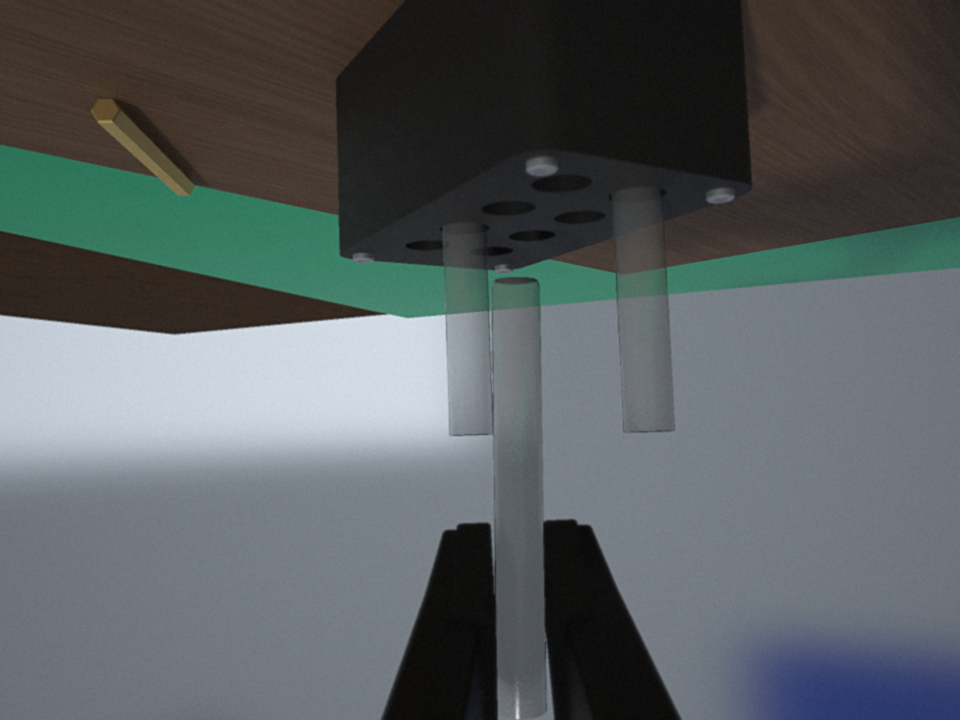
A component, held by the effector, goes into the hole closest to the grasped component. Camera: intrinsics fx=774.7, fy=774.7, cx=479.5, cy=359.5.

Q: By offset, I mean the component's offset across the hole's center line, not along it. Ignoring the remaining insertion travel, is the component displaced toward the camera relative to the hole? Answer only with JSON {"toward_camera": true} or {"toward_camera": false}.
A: {"toward_camera": true}

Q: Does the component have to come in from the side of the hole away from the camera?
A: No

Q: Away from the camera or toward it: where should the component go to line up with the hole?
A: Away from it

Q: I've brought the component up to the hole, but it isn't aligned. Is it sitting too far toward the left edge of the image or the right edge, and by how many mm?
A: The right edge, 0.8 mm
